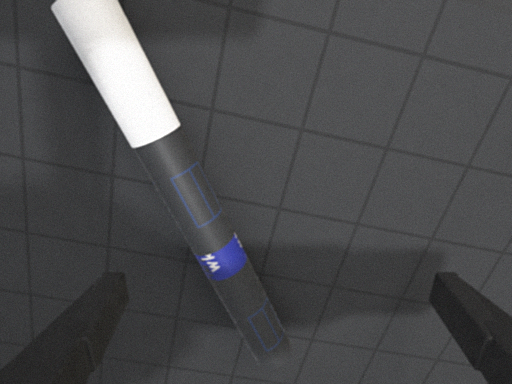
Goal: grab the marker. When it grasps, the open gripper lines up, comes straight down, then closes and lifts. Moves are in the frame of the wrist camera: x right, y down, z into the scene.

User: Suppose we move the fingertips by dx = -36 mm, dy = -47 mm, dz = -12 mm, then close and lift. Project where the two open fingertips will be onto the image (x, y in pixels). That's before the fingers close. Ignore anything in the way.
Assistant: (3, 151) and (339, 152)

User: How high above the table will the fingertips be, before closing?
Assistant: 5 mm

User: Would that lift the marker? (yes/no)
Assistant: yes
